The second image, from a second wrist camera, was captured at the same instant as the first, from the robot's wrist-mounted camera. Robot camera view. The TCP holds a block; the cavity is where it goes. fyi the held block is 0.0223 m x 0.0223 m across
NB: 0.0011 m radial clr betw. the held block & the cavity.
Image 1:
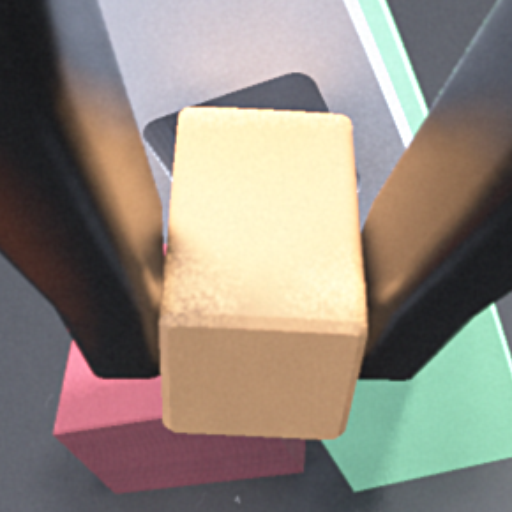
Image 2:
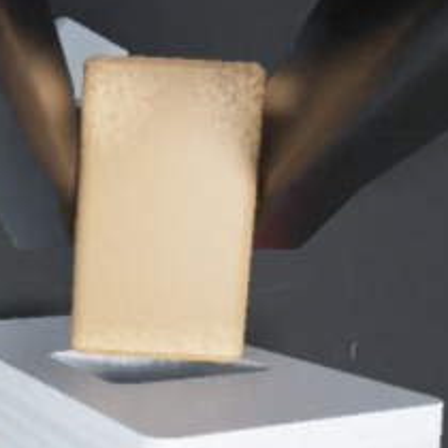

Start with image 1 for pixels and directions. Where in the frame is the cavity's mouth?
x=255, y=159
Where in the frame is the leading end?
x=261, y=169
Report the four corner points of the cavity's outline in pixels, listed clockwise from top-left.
x=134, y=126, x=308, y=66, x=367, y=193, x=210, y=240
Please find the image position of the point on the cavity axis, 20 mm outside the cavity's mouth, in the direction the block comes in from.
x=261, y=265
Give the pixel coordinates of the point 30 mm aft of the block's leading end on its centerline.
x=259, y=339
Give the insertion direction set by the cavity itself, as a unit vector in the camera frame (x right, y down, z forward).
[0.00, -0.88, 0.48]
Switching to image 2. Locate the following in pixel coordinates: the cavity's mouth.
x=156, y=360
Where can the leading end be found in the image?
x=151, y=343
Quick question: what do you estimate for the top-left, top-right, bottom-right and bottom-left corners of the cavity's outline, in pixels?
x=43, y=353, x=187, y=341, x=280, y=369, x=116, y=386
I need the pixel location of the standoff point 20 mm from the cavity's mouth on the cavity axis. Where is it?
x=158, y=217
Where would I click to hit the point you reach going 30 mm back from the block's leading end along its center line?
x=166, y=122
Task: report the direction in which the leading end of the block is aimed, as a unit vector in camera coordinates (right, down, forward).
[-0.05, 0.98, 0.21]
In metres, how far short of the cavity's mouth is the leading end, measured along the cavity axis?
0.0025 m
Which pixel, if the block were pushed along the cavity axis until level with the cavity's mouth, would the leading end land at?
x=151, y=361
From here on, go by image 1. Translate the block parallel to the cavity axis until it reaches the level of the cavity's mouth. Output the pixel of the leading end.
x=260, y=157
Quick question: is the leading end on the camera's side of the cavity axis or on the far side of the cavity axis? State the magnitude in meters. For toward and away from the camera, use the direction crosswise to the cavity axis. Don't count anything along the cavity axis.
camera's side, 0.0004 m
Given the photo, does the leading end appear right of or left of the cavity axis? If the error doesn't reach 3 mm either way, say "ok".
ok
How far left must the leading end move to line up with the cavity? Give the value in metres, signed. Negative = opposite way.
0.0008
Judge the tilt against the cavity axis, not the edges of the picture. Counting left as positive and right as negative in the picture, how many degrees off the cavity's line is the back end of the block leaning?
3°
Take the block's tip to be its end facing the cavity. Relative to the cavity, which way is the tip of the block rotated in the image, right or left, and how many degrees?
Right, 3 degrees
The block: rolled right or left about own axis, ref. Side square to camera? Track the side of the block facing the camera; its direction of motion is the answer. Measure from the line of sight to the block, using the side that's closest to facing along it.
right
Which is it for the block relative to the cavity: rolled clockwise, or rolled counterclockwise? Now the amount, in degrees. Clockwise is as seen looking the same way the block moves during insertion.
clockwise, 25°
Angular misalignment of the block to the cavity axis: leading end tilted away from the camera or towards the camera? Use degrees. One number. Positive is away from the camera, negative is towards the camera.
1
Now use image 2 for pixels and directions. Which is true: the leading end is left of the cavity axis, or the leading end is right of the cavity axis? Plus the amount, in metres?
left, 0.0007 m
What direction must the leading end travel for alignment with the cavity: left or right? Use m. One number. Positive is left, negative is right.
-0.0007
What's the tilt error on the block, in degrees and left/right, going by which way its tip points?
3° left
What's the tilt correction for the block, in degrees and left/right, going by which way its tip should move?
3° right
